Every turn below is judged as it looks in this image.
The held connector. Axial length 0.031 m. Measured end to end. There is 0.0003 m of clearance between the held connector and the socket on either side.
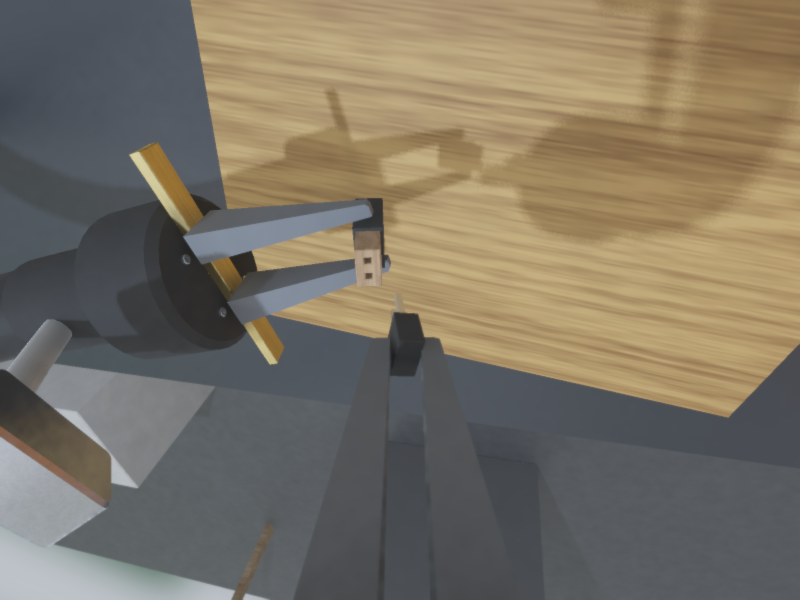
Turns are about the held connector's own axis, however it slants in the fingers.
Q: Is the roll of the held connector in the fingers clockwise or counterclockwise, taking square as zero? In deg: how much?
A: 11.7 degrees clockwise
